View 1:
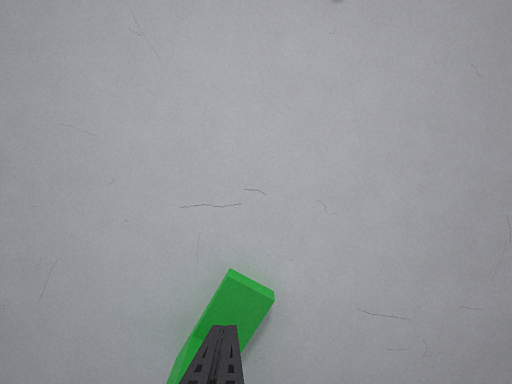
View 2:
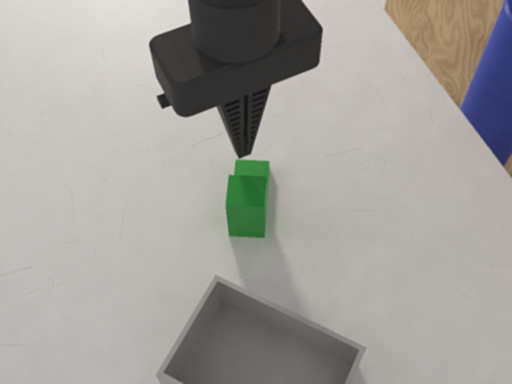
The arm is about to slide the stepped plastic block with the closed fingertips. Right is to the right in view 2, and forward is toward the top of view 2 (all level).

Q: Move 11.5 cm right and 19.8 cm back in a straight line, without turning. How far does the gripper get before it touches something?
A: About 3.1 cm
